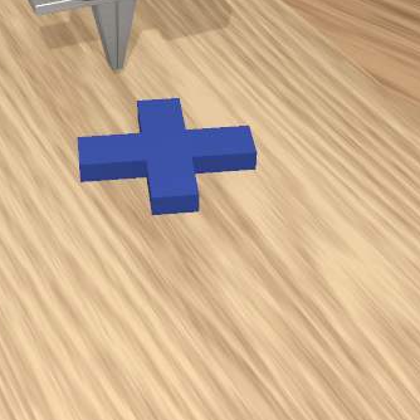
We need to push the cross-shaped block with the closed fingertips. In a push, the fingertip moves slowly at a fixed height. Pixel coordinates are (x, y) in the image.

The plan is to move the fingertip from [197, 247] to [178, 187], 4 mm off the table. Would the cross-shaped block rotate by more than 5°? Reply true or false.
false
